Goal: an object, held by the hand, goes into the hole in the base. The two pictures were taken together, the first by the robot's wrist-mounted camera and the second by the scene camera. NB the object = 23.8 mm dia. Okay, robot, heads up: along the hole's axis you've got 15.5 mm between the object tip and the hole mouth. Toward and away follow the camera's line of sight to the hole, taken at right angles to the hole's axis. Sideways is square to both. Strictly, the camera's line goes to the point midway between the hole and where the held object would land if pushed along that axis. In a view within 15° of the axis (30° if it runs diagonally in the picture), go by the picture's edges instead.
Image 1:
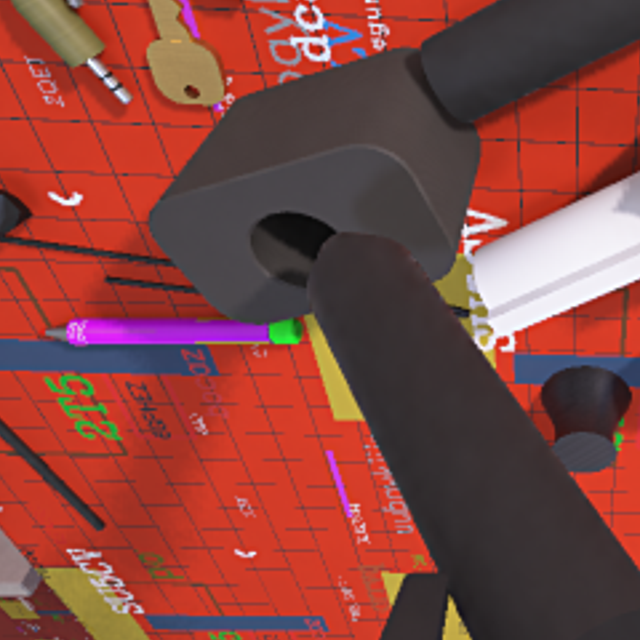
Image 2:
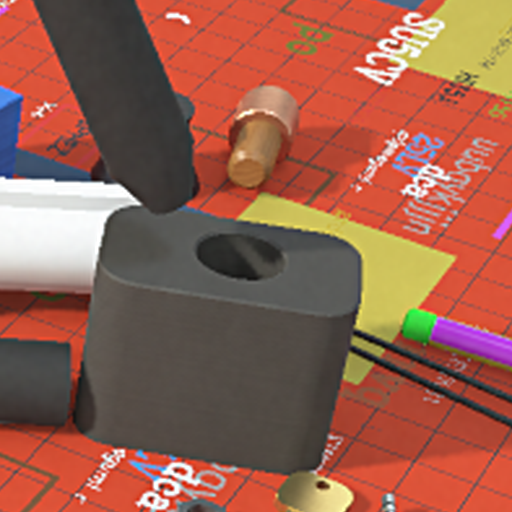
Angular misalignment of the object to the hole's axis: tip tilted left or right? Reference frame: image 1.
left

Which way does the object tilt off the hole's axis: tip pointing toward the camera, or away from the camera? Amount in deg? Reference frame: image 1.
away, 21°

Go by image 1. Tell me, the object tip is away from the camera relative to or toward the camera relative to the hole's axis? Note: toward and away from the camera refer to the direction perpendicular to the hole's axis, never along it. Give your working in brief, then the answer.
Image 1: tip at (346, 254), hole at (300, 253)
Image 2: tip at (171, 203), hole at (241, 254)
Let g be the gap along the axis, d the offset away from image 1's camera, and s the offset to the right in image 1
s ≈ 9.4 mm
In image 1 it looks -3.9 mm out along the axis: 0.68 g + 0.74 d - 0.02 s = -3.9
In image 2 it looks -20.4 mm across the axis (right is positive): 0.72 d - 0.69 s = -20.4
Solving: g = 15.6 mm, d = -19.3 mm
So: toward

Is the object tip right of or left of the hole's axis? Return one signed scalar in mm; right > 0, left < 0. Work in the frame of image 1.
9.4

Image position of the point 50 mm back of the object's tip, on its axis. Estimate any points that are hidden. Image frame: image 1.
(421, 379)

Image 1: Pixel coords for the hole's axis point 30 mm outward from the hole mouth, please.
(260, 336)

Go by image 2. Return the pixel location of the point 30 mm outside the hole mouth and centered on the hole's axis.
(261, 156)

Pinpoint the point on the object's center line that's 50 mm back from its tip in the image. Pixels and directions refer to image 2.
(98, 35)

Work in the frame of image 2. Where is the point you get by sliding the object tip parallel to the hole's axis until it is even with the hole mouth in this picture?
(162, 253)

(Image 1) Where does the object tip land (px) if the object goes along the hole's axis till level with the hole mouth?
(362, 215)
